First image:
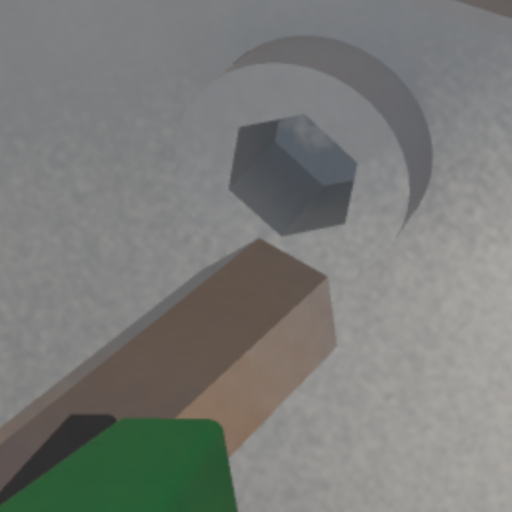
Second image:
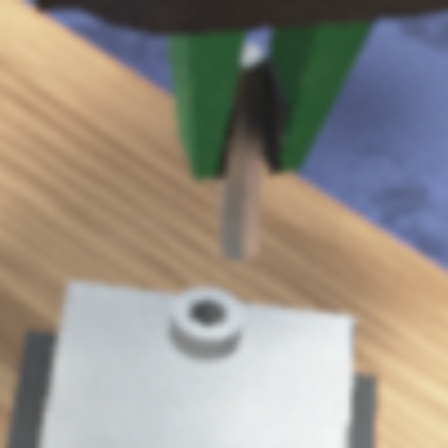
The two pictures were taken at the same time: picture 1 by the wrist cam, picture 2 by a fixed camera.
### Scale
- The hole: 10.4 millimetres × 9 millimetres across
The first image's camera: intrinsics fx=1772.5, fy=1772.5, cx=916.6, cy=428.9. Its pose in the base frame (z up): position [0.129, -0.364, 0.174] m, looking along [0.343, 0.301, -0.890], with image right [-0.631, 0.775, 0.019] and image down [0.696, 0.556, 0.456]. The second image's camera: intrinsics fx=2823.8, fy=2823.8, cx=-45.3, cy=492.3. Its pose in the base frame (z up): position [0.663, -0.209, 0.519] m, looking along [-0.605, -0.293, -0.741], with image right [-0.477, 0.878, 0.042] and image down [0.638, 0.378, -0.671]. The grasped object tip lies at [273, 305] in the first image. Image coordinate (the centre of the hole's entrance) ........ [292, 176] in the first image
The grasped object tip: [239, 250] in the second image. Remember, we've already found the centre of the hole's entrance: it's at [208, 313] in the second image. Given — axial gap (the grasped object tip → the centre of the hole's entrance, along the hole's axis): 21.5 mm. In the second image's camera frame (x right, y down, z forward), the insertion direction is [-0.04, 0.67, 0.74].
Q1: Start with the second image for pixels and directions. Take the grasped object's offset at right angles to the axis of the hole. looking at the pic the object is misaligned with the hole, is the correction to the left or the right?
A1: to the left
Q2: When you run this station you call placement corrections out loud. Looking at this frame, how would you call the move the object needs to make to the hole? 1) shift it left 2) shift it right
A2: 1
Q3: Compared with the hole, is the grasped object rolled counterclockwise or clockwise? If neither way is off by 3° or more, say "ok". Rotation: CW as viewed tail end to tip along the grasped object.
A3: Counterclockwise
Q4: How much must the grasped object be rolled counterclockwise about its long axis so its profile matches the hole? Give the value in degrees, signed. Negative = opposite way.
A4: -18
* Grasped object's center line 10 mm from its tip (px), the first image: [206, 365]
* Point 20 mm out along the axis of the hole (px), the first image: [203, 275]
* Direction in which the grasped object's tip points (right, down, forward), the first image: [0.08, -0.43, 0.90]
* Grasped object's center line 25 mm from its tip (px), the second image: [240, 169]
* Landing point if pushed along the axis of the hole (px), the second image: [228, 315]
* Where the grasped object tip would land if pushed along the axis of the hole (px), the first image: [358, 195]
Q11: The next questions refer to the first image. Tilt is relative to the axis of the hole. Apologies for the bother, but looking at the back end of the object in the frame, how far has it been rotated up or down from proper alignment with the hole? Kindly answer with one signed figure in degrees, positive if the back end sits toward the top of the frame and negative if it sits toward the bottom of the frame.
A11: +2°
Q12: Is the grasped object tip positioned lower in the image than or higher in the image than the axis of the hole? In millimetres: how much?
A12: 1.6 mm lower
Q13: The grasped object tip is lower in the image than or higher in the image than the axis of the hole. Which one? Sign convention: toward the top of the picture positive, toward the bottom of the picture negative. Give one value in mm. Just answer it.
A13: -1.6
